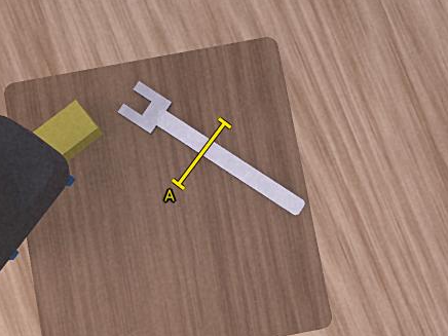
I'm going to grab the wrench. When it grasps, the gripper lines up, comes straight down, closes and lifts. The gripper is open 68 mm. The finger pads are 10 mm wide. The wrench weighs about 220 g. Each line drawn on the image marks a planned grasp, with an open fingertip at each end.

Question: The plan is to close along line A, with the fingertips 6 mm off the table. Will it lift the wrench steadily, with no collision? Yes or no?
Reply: Yes
